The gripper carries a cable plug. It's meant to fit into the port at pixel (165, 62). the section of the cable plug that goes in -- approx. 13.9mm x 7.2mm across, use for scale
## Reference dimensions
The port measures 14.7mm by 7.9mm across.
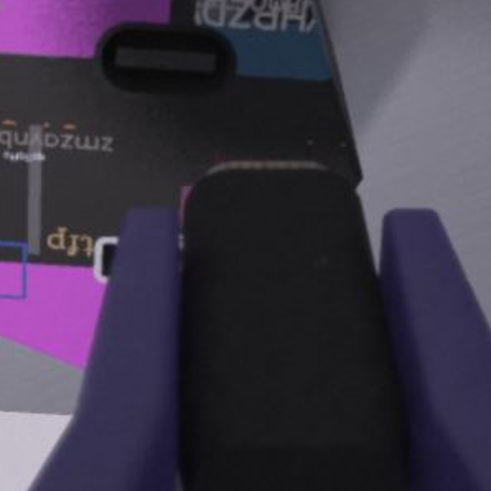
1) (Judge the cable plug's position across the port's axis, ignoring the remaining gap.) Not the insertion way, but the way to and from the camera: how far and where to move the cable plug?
4.8 mm closer to the camera
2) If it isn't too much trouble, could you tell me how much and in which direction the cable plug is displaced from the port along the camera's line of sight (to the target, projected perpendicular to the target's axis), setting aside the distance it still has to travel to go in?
4.8 mm away from the camera
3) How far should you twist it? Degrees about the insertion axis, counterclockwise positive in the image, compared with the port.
-4
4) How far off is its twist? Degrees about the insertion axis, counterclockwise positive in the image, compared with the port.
+4
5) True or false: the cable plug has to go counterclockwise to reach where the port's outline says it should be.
False.
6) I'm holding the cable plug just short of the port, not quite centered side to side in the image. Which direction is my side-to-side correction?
Leftward.
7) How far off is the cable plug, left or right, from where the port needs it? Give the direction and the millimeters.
10.7 mm right
